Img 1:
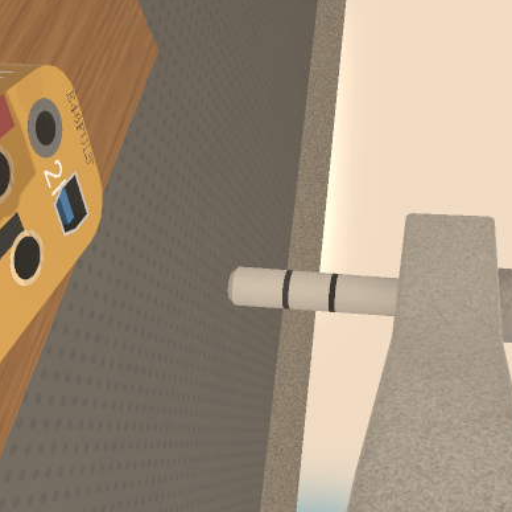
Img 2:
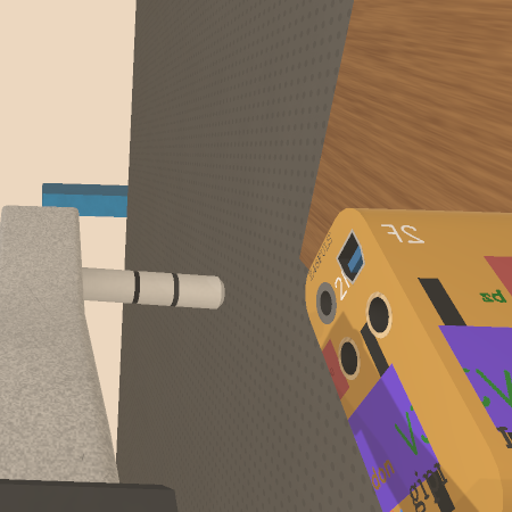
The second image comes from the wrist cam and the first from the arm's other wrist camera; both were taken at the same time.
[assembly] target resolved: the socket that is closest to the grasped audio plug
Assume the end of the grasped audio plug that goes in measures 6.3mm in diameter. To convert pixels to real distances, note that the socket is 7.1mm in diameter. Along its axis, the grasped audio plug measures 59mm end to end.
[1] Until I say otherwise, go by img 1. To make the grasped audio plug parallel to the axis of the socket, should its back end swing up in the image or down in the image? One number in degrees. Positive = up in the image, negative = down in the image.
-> 2
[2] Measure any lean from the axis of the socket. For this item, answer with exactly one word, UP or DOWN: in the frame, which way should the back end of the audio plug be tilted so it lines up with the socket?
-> UP
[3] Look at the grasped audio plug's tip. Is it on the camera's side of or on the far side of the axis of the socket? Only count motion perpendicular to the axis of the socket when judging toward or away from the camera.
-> far side
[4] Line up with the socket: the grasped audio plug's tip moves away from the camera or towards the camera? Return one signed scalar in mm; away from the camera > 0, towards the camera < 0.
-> -3.4
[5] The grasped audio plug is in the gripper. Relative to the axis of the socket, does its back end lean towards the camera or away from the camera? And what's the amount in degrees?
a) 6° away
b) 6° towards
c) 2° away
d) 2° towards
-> c
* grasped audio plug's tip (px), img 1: [231, 285]
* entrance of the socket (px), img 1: [27, 257]
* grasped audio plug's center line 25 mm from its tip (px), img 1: [382, 296]
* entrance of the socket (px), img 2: [378, 314]
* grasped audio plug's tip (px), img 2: [220, 292]
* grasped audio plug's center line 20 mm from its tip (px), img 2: [118, 286]
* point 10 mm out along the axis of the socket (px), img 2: [328, 313]
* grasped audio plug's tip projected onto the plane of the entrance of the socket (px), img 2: [387, 298]
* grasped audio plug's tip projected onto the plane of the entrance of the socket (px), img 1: [37, 277]
